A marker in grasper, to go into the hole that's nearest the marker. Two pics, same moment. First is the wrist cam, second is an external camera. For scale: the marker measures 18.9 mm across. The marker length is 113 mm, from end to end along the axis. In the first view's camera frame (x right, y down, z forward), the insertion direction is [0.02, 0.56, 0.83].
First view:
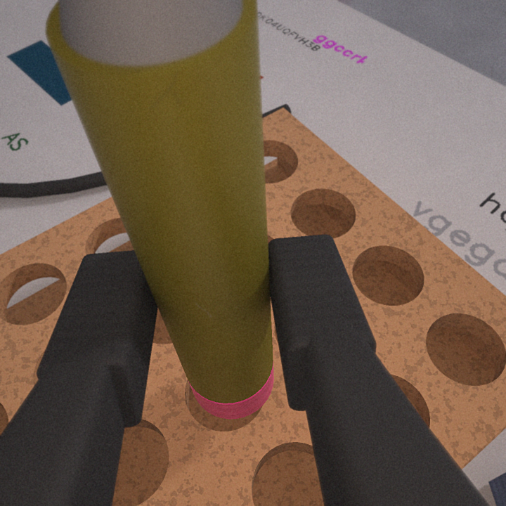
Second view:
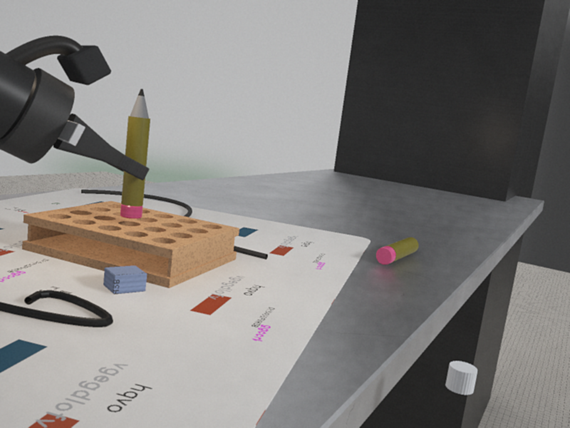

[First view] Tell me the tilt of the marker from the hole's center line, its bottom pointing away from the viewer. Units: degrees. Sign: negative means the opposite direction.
-1

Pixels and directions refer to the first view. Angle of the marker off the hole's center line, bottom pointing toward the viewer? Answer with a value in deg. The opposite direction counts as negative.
1

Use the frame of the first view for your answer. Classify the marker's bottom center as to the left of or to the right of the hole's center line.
right

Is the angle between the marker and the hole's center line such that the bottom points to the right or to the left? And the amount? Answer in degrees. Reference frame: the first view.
right, 1 degree

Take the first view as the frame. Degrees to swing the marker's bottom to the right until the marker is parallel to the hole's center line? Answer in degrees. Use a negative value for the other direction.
-1

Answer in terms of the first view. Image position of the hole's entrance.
(225,390)

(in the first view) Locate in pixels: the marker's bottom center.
(233,379)

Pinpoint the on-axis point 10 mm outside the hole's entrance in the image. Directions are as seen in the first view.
(222,375)

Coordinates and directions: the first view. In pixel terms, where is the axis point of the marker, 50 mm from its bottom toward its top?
(205,255)

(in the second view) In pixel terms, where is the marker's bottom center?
(131,216)

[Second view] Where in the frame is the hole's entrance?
(129,223)

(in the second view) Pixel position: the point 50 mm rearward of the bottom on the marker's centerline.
(135,161)

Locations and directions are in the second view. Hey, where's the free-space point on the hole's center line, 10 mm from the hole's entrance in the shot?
(130,212)

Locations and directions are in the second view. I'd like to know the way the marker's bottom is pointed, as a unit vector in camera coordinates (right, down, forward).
[-0.12, 0.98, 0.15]

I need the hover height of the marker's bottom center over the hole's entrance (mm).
7 mm

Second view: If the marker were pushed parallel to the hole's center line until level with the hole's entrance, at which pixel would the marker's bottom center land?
(130,224)

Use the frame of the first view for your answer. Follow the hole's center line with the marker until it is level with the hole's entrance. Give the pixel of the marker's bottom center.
(234,389)

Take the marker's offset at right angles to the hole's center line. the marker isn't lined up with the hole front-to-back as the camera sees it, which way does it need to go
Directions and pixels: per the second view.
back, away from the camera

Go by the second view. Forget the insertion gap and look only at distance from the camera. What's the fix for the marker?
Move it away from the camera.
